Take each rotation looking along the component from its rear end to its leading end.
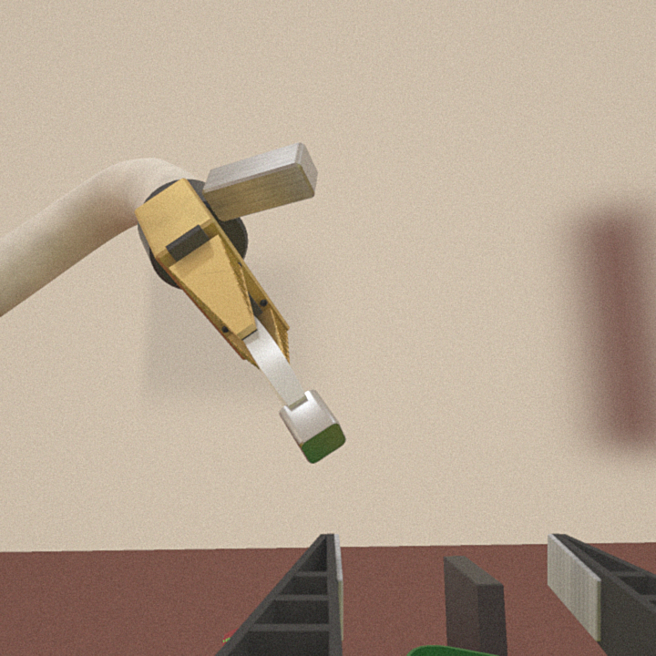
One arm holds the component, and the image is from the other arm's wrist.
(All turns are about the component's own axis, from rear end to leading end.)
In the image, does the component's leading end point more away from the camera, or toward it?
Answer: toward

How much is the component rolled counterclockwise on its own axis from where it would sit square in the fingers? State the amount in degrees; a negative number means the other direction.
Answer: +6.7
